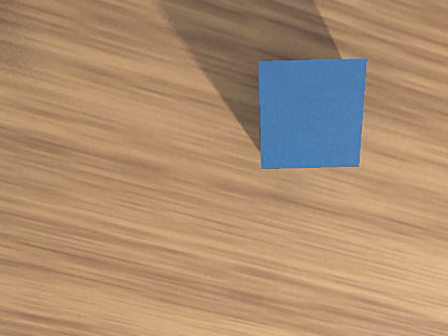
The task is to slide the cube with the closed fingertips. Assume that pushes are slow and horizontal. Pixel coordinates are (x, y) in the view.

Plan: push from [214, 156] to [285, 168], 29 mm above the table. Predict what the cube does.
It slides, and turns counterclockwise by about 30° (seen from above).
